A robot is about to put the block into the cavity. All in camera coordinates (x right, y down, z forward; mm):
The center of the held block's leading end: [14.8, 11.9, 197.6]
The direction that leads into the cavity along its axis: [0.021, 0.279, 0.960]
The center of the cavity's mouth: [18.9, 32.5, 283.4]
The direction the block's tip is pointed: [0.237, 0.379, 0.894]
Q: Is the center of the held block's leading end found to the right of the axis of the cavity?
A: no
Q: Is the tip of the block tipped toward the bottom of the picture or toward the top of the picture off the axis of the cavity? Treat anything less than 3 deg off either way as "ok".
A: down
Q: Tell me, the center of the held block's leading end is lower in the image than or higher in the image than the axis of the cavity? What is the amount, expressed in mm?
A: 4.2 mm lower
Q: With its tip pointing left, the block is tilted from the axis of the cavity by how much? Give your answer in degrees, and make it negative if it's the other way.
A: -13
